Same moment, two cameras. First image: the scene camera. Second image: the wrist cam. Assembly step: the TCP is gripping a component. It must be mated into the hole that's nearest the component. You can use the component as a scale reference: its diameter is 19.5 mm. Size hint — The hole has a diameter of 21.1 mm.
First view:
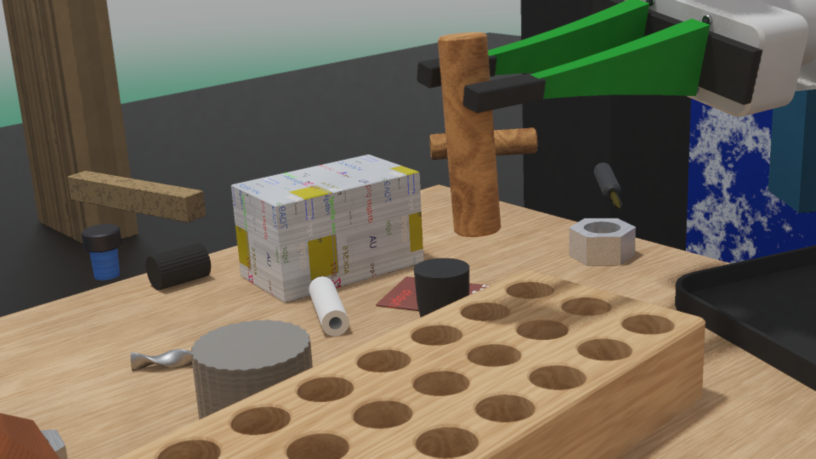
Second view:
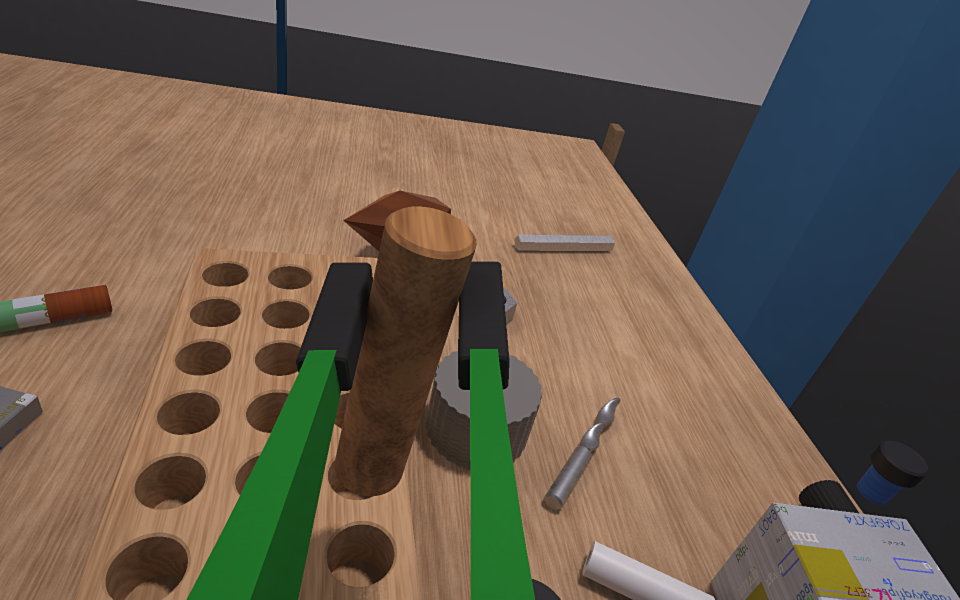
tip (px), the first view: (477, 231)
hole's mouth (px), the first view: (485, 310)
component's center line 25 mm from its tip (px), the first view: (473, 172)
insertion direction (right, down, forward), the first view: [0.05, 0.95, 0.32]
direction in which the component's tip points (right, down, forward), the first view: [0.09, 0.96, 0.25]
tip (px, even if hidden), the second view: (368, 468)
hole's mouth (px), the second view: (361, 552)
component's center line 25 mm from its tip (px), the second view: (384, 409)
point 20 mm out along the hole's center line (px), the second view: (365, 515)
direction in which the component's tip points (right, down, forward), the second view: [-0.27, 0.78, 0.57]
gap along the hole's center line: 37 mm
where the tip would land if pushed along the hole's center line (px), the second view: (359, 541)
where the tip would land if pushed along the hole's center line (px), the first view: (480, 313)

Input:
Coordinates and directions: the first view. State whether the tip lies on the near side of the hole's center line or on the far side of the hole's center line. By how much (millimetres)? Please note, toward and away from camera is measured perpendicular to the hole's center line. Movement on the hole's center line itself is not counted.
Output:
3 mm to the near side

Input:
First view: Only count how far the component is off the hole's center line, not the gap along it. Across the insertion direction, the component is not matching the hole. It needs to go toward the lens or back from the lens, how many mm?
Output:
Back from the lens, 3 mm.

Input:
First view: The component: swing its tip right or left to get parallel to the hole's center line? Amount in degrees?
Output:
3 deg left

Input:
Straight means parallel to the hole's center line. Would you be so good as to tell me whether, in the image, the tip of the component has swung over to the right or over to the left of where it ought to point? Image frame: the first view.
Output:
It has swung 3° over to the right.

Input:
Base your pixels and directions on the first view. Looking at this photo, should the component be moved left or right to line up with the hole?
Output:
It should be moved right.

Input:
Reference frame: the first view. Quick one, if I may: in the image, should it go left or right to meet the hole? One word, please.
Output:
right

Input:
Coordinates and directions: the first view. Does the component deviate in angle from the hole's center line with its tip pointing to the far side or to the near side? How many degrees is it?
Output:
4 deg to the near side

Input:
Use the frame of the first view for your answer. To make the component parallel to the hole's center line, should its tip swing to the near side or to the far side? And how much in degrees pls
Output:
4 deg to the far side

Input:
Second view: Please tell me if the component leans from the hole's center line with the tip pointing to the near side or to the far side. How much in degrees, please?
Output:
1 deg to the far side
